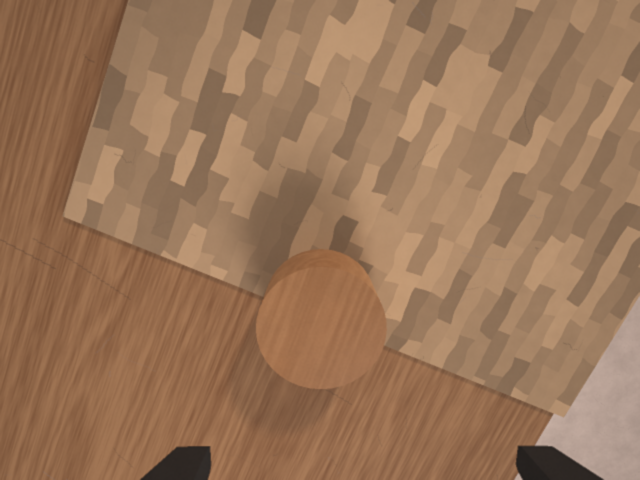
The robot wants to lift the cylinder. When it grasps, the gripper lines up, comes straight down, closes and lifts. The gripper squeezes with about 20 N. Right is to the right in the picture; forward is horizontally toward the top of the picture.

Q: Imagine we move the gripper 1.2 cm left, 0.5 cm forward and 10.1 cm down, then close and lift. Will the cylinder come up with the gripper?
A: Yes

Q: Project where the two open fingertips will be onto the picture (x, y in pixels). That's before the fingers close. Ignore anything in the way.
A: [237, 304] and [400, 305]

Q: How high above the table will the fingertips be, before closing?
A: 1.6 cm

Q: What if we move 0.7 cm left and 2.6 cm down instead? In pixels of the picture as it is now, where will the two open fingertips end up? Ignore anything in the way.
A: [211, 399] and [459, 398]
